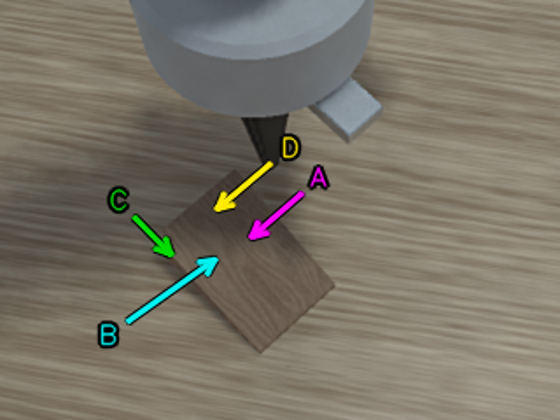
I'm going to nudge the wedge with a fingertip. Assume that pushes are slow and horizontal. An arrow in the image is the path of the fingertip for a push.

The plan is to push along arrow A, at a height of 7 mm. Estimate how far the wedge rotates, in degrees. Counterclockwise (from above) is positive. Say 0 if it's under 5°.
0
